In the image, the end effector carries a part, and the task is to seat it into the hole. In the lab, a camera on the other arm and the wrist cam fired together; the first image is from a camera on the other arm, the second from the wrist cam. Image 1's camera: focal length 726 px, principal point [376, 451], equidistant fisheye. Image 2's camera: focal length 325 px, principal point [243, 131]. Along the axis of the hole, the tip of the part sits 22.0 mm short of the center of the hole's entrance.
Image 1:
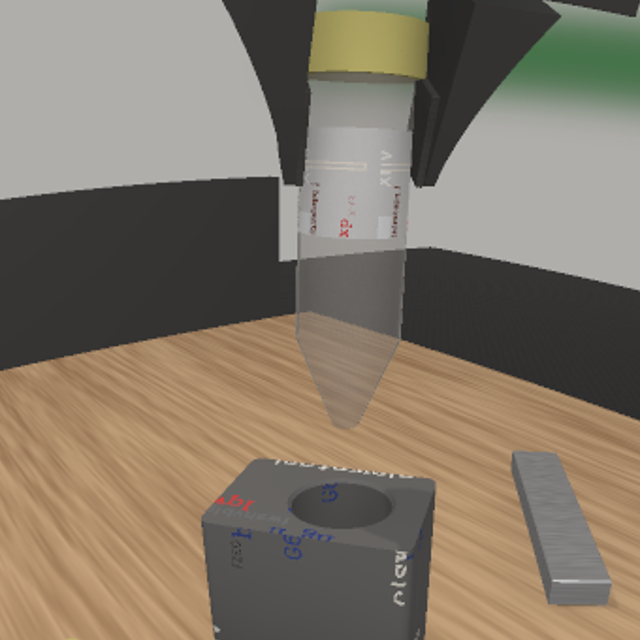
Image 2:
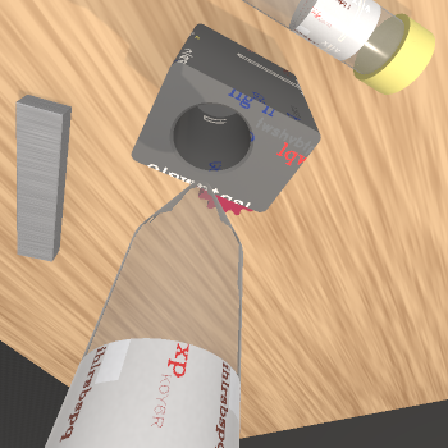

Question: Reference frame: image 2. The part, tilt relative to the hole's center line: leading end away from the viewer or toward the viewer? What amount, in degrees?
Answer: 1° away
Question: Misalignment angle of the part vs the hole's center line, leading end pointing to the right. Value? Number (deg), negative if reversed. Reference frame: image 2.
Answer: 1
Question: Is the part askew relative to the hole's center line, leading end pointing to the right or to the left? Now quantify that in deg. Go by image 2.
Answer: 1° right
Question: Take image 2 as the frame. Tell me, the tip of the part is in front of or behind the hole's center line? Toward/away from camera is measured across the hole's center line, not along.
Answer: Behind
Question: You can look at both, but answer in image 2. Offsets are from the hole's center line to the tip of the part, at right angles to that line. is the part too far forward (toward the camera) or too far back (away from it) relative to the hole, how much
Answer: too far back, 5 mm
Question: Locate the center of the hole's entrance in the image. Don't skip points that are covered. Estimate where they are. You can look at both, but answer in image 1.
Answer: [341, 501]
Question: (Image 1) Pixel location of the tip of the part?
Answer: [345, 424]
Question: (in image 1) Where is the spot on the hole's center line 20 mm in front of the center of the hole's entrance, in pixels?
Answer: [342, 438]
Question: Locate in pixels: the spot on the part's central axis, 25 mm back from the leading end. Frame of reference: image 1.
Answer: [348, 339]
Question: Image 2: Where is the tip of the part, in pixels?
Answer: [200, 189]
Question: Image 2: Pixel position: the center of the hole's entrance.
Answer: [211, 140]
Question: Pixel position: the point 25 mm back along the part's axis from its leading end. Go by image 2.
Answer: [187, 251]
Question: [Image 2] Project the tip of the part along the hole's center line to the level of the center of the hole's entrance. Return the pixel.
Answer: [207, 152]
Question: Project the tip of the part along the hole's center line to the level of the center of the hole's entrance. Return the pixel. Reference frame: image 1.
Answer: [344, 493]
